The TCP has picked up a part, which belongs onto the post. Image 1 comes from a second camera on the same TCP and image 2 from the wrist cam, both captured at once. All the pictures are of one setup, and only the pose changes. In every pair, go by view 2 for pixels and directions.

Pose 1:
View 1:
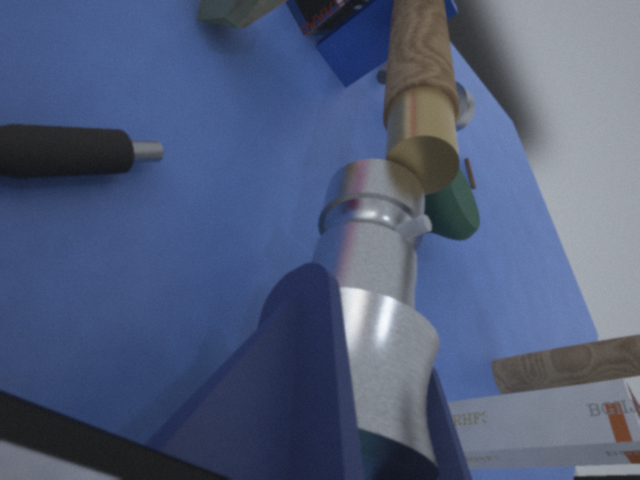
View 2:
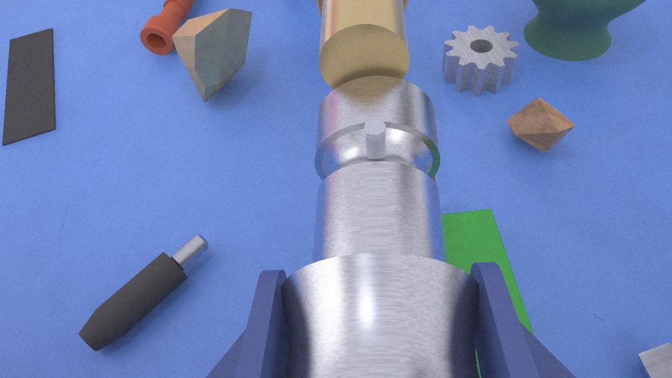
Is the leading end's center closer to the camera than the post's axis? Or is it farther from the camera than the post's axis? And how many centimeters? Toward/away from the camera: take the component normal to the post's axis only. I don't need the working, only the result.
Farther, 1.71 cm
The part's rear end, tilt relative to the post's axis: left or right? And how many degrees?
Left, 1 deg
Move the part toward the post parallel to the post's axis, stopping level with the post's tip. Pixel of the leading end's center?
x=375, y=117
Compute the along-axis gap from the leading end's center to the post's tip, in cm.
0.09 cm

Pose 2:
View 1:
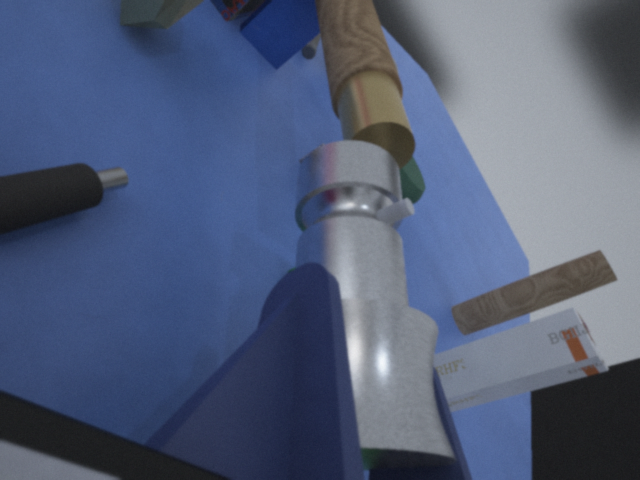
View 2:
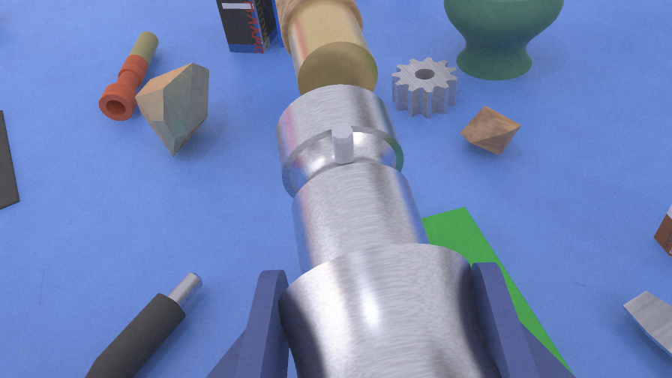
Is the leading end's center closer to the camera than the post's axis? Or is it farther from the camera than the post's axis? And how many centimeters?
Farther, 0.99 cm
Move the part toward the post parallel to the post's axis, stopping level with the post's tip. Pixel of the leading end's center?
x=329, y=115
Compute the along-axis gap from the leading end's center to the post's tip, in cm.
0.66 cm

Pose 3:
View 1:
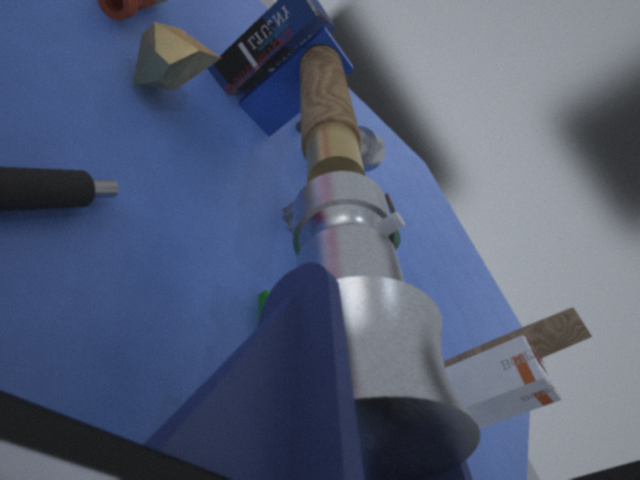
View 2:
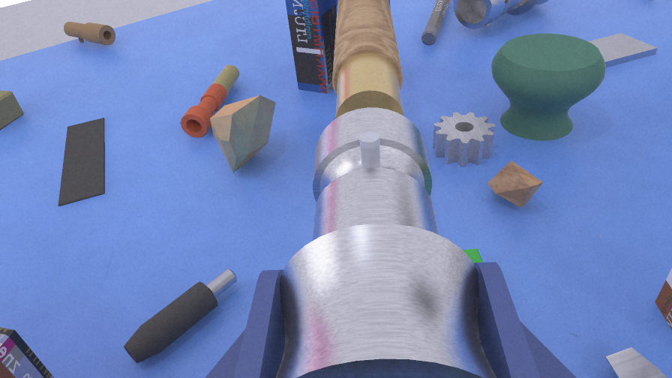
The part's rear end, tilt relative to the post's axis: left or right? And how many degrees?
0 deg
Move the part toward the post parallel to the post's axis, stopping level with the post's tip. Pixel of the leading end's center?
x=368, y=121
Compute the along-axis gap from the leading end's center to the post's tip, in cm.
1.78 cm

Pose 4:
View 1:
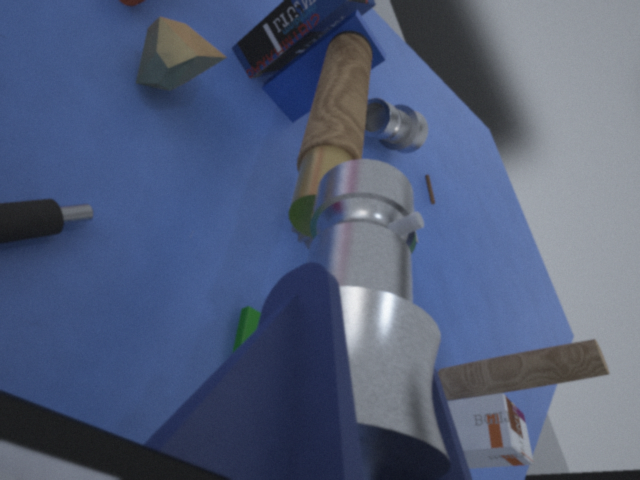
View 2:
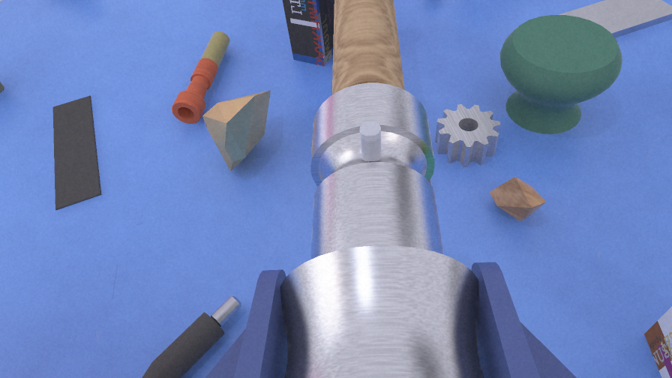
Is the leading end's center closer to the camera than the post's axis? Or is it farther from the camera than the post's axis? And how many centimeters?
Closer, 1.83 cm
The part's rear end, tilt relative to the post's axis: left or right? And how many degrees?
0 deg
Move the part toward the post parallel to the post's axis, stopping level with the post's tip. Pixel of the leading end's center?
x=370, y=125
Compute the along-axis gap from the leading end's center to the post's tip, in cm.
0.10 cm

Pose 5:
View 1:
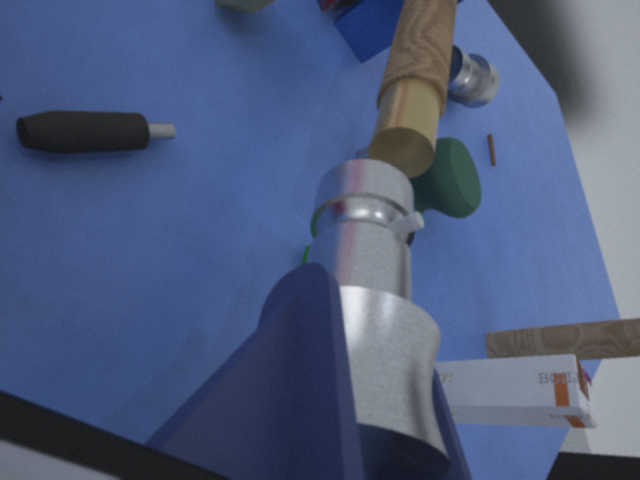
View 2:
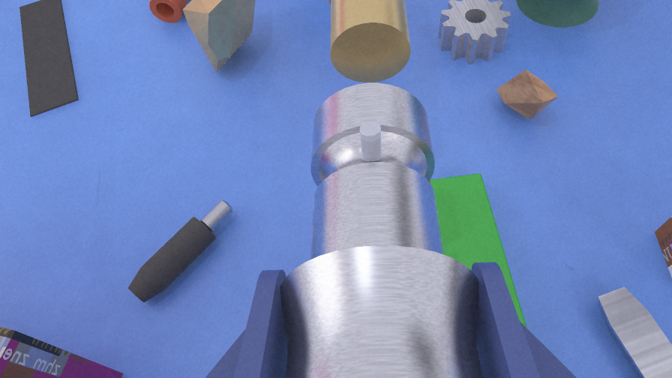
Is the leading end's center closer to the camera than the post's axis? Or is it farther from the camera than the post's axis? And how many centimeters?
Farther, 1.00 cm
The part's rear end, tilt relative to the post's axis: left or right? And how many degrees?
0 deg
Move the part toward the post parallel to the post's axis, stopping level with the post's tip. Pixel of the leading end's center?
x=368, y=81
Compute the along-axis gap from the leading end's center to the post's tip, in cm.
1.63 cm

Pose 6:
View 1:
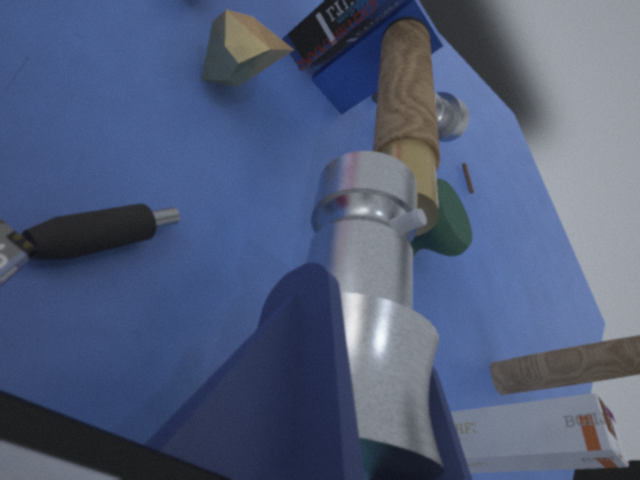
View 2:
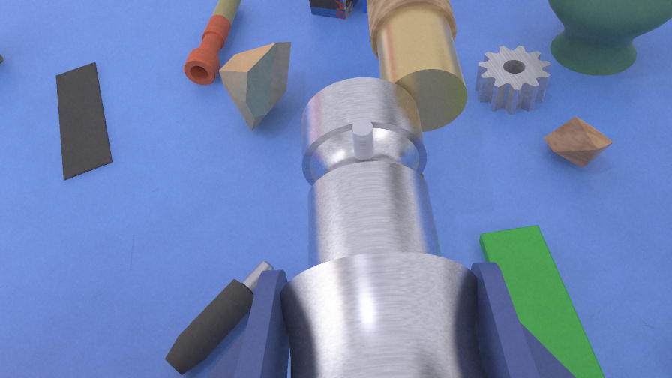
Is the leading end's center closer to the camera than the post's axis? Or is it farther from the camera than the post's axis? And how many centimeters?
Farther, 0.23 cm
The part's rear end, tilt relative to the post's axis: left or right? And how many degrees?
Right, 2 deg
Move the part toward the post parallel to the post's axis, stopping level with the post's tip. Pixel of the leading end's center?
x=359, y=118
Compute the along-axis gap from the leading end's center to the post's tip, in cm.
0.11 cm
